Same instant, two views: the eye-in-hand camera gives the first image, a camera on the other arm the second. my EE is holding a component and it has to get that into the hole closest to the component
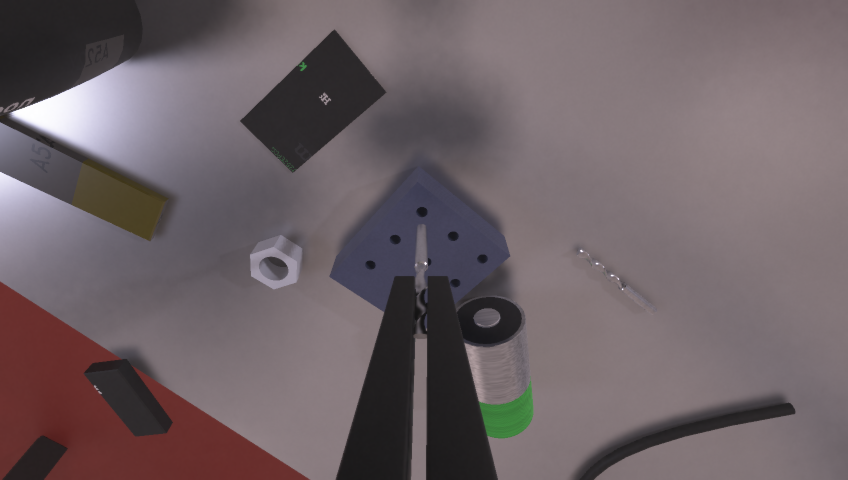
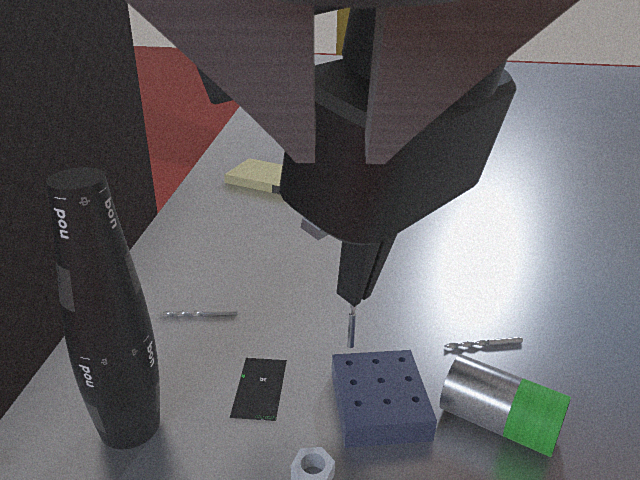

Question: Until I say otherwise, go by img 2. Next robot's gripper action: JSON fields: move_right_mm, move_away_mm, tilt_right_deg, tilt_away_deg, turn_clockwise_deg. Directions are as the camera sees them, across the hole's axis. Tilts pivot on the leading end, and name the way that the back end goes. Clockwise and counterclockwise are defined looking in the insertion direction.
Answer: {"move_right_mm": -0.1, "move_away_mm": -0.1, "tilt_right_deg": 0, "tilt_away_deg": -1, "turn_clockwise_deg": 0}
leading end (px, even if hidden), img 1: (421, 228)
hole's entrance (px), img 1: (421, 212)
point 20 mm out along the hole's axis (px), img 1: (421, 239)
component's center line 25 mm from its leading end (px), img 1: (421, 269)
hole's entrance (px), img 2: (349, 362)
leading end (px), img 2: (350, 346)
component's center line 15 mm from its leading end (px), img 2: (351, 326)
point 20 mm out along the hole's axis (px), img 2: (350, 336)
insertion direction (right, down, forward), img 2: [-0.02, 0.87, 0.50]
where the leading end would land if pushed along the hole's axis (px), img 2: (349, 362)
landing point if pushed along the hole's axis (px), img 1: (422, 212)
